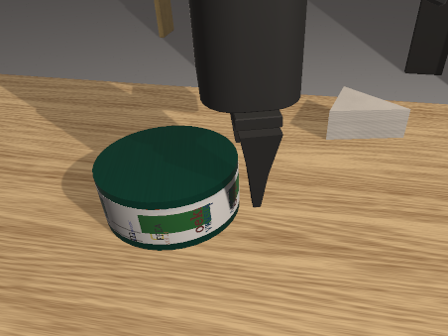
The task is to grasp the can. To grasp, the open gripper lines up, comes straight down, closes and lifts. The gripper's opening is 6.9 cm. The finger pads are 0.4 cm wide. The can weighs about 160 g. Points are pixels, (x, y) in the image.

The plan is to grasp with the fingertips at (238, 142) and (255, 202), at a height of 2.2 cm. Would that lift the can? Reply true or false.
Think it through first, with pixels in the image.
Way in: clear.
Between the pads: nothing. They close 0.3 cm to the side of it.
Answer: false
